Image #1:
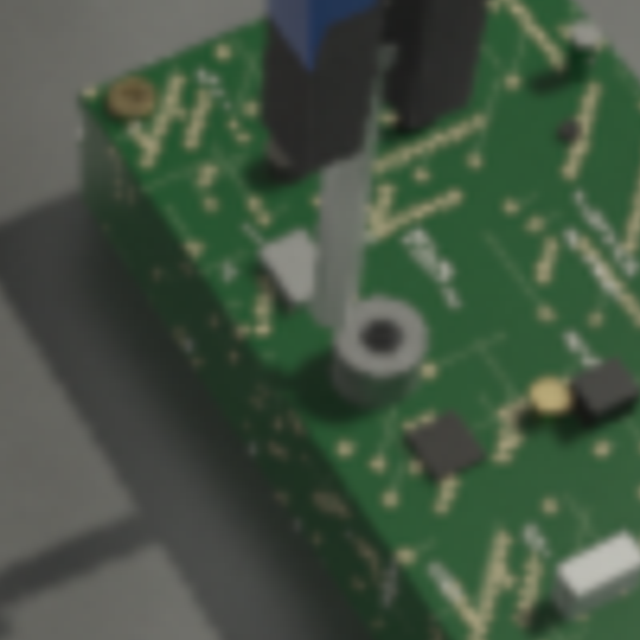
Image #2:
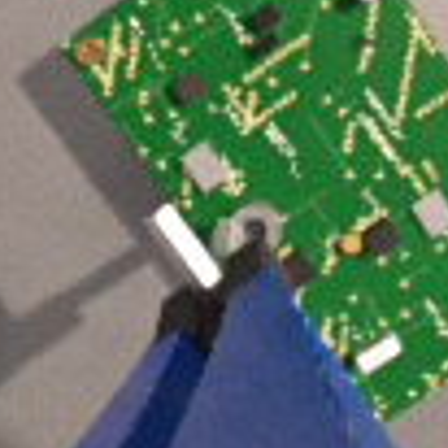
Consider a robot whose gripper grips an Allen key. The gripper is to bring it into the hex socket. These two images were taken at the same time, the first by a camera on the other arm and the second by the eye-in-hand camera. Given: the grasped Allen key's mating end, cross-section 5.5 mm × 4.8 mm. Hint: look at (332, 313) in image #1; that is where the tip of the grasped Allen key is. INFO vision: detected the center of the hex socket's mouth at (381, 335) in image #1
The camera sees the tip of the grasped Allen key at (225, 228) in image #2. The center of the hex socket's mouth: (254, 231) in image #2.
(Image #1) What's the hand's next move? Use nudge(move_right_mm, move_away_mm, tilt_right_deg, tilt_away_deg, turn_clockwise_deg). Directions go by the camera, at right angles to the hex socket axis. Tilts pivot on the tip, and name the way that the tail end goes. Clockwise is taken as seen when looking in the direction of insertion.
nudge(6.3, -0.8, 0, 0, 0)
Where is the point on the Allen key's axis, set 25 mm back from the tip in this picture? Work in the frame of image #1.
(346, 186)
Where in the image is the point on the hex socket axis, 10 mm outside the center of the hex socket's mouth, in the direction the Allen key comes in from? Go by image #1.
(388, 287)
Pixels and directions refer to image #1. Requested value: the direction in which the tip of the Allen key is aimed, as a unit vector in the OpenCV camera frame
[0.00, 0.46, 0.89]
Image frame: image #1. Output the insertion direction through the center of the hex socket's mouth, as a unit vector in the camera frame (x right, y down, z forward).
[-0.01, 0.46, 0.89]
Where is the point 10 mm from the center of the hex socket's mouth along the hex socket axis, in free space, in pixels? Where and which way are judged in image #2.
(255, 241)
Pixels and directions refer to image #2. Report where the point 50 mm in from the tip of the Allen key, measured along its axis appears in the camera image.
(218, 297)
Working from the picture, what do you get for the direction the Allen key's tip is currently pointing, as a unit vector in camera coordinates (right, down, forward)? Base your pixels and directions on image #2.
[0.00, -0.29, 0.96]
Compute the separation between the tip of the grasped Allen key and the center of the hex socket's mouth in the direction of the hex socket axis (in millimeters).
2.2 mm
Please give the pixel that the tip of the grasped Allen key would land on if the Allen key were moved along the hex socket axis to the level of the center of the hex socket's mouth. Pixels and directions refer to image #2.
(225, 226)
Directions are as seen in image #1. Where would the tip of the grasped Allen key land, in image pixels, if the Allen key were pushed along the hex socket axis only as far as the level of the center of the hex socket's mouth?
(331, 323)
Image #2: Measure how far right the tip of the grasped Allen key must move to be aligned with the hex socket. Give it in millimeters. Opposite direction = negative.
6.3
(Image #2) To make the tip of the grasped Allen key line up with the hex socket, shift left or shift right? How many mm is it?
right, 6.3 mm
